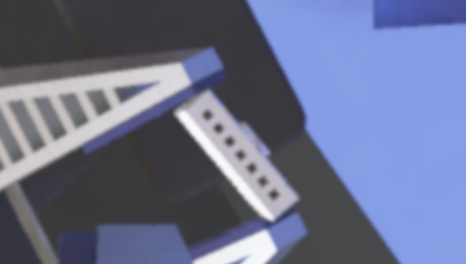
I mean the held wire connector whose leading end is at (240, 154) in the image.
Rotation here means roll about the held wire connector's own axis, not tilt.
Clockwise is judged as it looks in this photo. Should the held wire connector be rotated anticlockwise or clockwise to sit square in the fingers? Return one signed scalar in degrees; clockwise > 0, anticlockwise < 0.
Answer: +13
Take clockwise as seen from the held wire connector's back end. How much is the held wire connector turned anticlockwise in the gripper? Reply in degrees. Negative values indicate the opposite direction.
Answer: -13
